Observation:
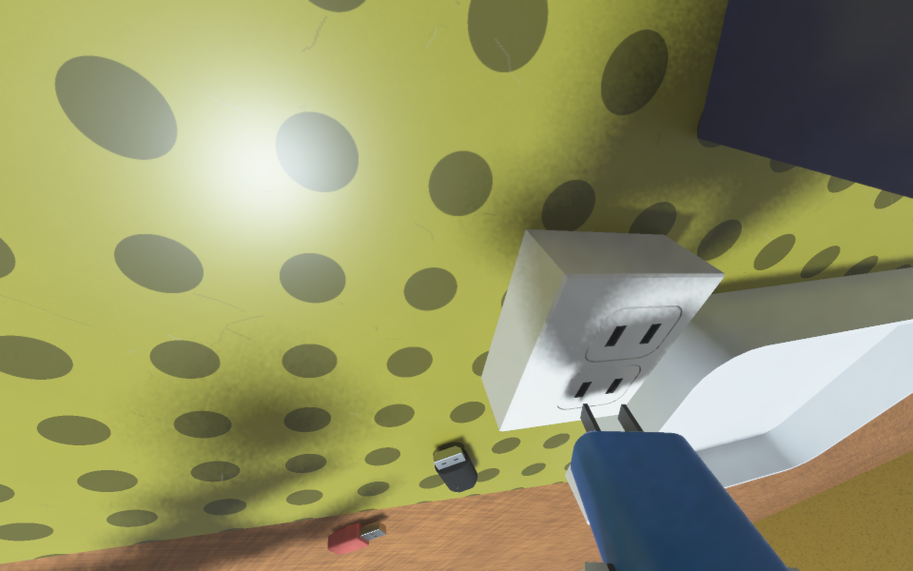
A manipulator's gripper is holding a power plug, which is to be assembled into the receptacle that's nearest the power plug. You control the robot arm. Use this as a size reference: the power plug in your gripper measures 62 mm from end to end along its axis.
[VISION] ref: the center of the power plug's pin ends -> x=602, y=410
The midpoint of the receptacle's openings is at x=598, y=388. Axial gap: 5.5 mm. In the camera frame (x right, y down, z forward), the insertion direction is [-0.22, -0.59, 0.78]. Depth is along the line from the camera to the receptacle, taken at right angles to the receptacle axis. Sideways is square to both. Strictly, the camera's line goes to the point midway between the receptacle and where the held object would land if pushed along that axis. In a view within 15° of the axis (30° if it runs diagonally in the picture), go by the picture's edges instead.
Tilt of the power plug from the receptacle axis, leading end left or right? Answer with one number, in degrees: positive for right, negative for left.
3

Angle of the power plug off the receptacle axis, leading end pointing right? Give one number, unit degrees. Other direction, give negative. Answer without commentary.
3

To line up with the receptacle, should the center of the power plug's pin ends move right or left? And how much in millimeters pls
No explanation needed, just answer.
Right, 3 mm

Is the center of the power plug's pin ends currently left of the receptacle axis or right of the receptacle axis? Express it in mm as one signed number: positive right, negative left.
-3

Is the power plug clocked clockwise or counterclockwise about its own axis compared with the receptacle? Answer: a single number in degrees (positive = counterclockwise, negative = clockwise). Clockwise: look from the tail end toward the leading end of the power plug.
7

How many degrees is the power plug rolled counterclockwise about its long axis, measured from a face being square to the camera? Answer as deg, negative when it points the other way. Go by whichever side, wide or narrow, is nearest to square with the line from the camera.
-31

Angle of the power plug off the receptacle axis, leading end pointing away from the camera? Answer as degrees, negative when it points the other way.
21

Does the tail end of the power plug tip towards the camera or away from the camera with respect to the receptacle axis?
Towards

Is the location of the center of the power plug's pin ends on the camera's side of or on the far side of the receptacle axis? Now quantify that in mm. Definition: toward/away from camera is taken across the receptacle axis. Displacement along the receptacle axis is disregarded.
Far side, 3 mm

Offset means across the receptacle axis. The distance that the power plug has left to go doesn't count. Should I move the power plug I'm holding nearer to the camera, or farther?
I should move it nearer.
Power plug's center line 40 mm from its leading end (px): x=675, y=543
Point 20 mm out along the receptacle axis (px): x=637, y=445
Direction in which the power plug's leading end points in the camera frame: [0.02, -0.37, 0.93]
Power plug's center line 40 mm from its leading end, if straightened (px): x=698, y=558
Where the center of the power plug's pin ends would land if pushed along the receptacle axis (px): x=593, y=396
